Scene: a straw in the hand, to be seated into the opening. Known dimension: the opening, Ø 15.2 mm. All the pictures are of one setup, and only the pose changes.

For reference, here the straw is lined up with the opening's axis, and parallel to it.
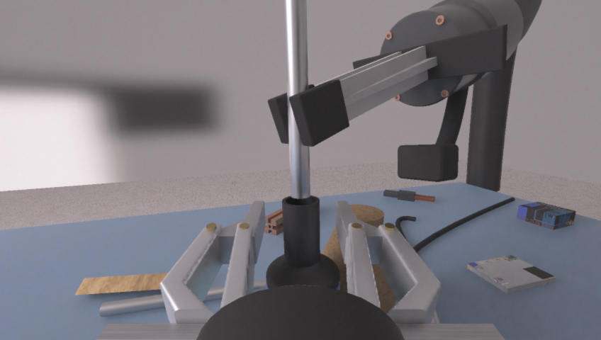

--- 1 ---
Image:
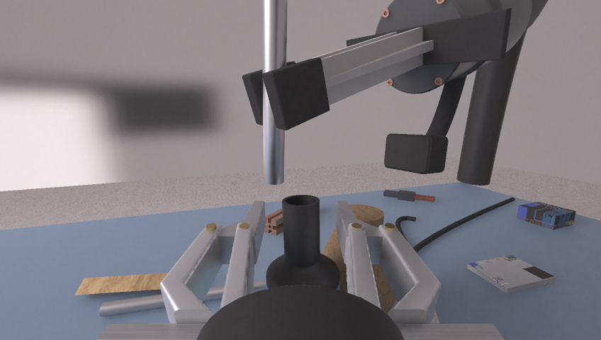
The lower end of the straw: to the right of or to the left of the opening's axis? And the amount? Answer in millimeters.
12.6 mm left
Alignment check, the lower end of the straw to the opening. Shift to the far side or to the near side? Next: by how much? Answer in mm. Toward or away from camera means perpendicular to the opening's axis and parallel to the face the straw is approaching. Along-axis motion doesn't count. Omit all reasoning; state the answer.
4.6 mm to the far side
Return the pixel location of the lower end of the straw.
[273, 181]
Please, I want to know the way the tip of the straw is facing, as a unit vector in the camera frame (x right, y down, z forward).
[-0.04, 0.96, 0.27]

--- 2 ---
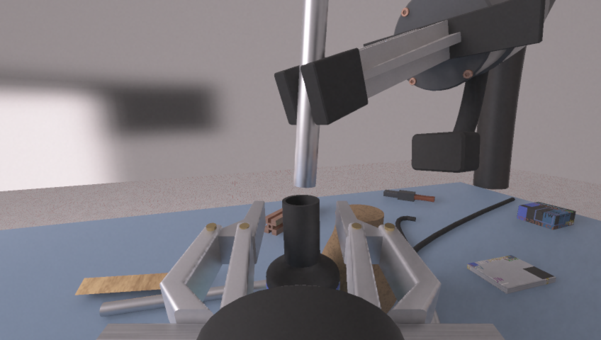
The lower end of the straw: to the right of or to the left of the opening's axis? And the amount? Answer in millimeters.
1.9 mm right
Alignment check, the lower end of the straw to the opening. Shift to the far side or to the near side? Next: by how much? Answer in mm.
14.5 mm to the far side
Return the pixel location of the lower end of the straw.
[304, 185]
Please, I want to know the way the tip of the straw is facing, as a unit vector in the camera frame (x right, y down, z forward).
[-0.06, 0.98, 0.18]

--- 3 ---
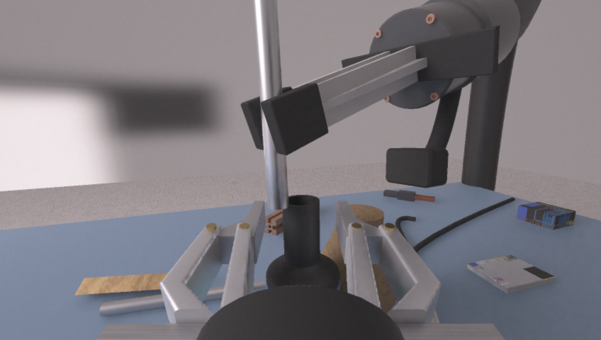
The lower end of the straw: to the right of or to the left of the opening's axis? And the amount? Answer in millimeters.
10.6 mm left
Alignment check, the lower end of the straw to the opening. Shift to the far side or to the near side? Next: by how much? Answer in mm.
8.8 mm to the far side
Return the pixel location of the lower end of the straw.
[278, 206]
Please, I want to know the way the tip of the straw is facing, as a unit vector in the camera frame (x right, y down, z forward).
[0.05, 0.98, 0.17]

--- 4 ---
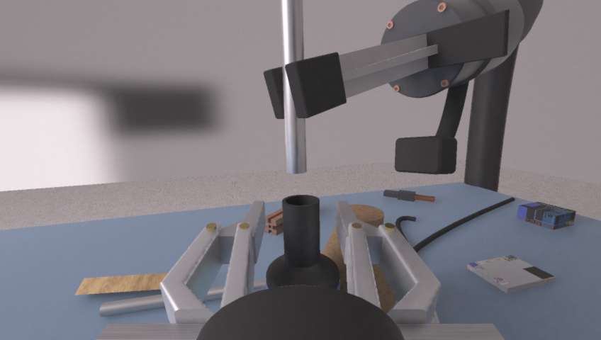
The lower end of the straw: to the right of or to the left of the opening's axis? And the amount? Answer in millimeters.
1.6 mm left
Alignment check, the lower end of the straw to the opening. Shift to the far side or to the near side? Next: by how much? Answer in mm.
1.2 mm to the far side
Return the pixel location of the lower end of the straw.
[296, 171]
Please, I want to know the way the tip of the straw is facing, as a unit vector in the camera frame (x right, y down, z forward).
[0.03, 0.98, 0.20]

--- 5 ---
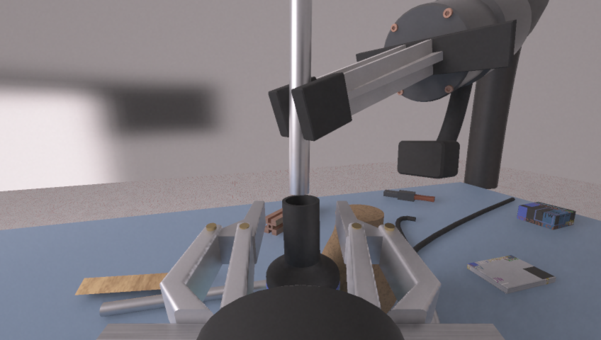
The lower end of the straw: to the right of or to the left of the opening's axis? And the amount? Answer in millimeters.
0.8 mm left
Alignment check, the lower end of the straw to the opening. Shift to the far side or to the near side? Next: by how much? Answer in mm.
4.3 mm to the far side
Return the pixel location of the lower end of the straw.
[299, 192]
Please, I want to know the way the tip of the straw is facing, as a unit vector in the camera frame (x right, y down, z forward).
[-0.01, 0.99, 0.14]

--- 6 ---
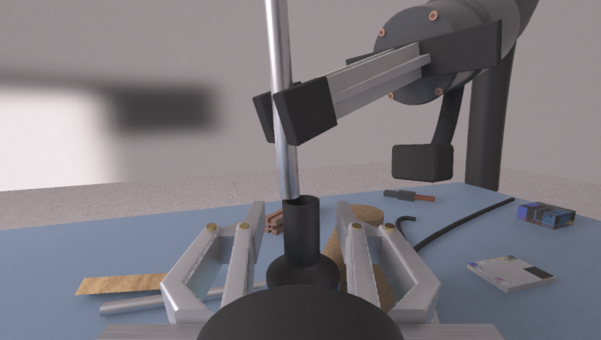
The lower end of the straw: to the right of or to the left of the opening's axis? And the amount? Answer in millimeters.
5.2 mm left
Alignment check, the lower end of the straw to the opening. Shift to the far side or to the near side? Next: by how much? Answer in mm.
3.9 mm to the far side
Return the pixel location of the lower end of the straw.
[289, 196]
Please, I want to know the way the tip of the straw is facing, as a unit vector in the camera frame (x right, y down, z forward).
[0.06, 0.97, 0.22]

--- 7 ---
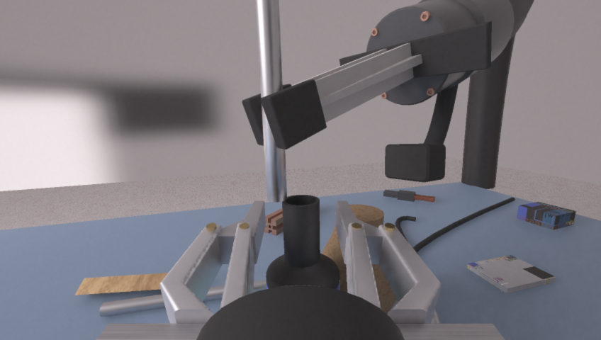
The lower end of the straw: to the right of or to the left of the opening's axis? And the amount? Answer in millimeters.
11.4 mm left
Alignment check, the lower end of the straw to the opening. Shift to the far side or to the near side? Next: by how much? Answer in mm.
2.6 mm to the far side
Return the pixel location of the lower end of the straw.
[277, 198]
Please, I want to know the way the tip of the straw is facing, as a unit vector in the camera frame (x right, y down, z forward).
[0.03, 0.98, 0.22]
